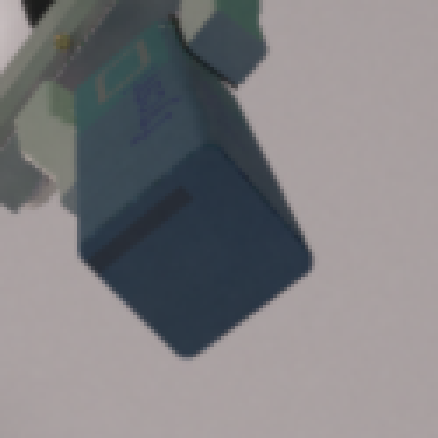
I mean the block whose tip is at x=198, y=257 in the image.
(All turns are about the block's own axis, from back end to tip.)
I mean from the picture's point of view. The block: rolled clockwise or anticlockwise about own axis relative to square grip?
Clockwise

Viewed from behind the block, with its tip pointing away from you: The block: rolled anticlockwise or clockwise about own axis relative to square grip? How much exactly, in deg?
11° anticlockwise

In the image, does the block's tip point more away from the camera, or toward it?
Toward
